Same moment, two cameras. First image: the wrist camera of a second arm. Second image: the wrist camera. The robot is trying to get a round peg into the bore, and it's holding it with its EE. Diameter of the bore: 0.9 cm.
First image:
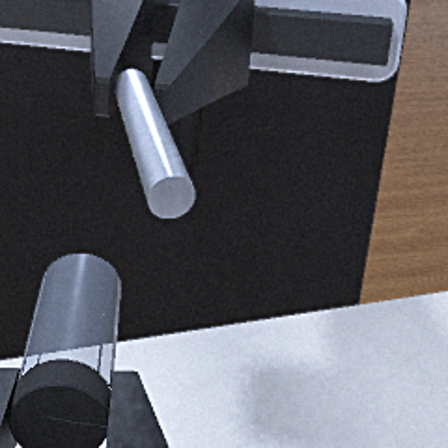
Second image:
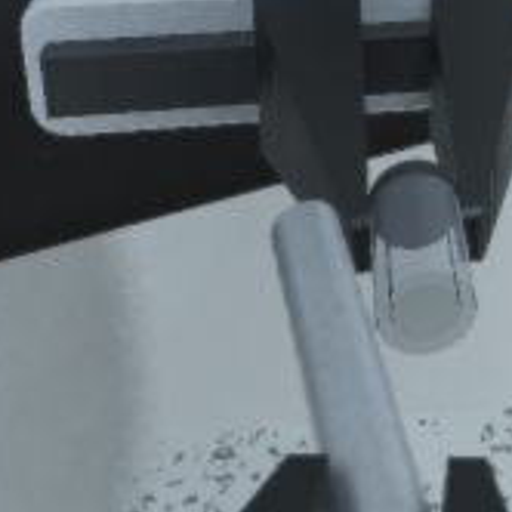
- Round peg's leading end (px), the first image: x=171, y=197
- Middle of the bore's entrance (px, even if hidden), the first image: x=81, y=286
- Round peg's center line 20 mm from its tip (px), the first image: x=149, y=137
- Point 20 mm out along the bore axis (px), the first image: x=93, y=211
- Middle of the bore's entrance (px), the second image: x=426, y=313
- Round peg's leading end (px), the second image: x=304, y=229
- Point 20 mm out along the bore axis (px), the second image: x=441, y=447
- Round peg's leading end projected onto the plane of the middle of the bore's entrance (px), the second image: x=305, y=217
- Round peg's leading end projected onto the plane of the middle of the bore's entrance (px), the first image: x=172, y=205
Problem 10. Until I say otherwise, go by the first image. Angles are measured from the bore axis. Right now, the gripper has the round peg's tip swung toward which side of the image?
Right
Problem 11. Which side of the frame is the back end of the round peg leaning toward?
Left
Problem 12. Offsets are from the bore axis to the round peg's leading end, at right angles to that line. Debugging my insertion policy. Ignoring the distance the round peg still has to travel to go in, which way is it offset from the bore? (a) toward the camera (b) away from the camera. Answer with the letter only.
a
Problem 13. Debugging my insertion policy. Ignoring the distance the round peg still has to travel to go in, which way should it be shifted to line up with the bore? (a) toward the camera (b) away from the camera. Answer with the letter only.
b
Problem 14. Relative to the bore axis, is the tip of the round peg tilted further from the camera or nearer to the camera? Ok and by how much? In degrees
Nearer, 1°
